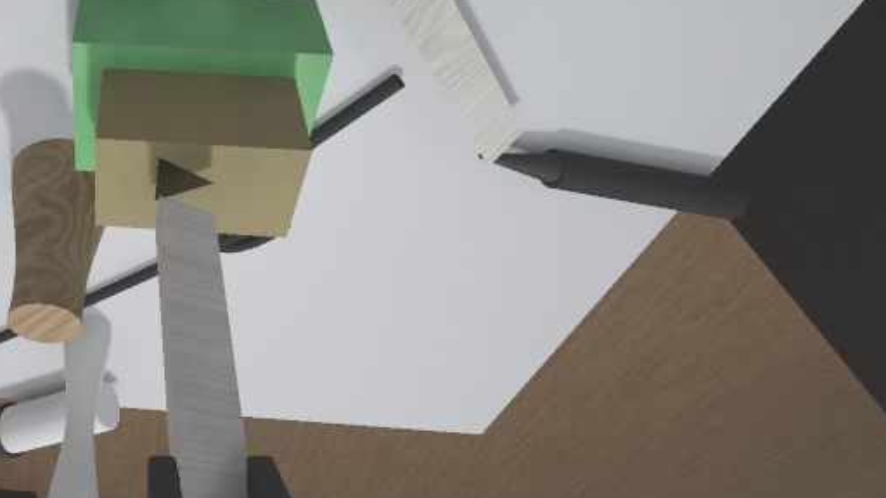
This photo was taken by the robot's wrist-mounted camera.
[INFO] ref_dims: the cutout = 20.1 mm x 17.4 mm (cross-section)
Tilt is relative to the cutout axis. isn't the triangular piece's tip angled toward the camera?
yes
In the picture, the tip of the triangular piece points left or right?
left
